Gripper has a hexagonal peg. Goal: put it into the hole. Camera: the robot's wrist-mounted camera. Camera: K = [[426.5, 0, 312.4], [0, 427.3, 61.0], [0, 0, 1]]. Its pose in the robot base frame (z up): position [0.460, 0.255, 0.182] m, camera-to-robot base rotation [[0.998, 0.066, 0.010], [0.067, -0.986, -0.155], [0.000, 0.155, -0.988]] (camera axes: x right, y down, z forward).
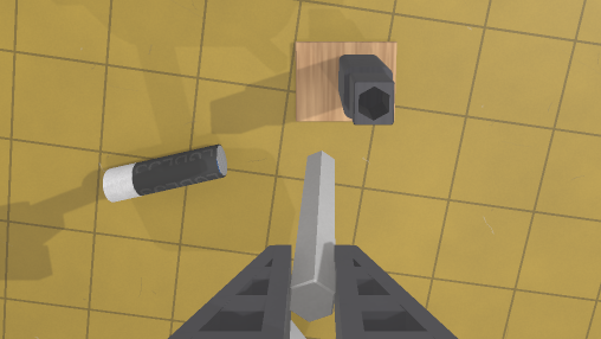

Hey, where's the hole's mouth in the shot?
(374, 103)
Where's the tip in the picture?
(320, 164)
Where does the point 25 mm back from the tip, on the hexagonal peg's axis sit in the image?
(317, 210)
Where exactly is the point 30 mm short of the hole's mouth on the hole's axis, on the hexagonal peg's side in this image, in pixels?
(390, 133)
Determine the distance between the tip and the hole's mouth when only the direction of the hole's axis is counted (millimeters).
6.5
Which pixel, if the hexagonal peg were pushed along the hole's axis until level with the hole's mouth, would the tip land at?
(319, 156)
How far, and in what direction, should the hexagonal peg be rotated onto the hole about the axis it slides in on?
6 degrees counterclockwise
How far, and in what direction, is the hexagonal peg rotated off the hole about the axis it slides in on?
6 degrees clockwise
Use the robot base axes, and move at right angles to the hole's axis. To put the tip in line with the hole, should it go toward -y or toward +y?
+y
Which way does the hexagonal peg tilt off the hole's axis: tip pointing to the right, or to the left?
right
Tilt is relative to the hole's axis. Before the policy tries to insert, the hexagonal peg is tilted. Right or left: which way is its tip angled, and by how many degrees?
Right, 4 degrees
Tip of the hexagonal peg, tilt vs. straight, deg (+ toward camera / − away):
4°
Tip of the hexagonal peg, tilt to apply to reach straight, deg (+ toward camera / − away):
-4°
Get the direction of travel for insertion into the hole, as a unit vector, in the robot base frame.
[0.00, 0.00, -1.00]
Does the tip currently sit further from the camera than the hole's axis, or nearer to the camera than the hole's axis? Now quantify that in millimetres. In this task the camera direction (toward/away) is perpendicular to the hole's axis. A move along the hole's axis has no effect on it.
13.0 mm further
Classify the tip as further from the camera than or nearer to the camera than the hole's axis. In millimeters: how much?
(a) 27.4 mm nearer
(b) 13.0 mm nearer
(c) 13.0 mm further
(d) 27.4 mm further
c
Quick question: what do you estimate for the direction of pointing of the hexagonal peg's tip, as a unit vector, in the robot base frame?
[0.04, 0.08, -1.00]
